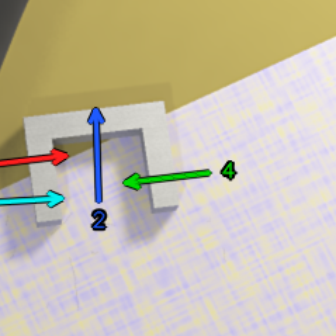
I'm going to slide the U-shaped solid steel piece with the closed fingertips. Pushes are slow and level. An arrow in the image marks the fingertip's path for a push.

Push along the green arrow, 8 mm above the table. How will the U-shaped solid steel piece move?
It slides, and turns clockwise by about 20° (seen from above).
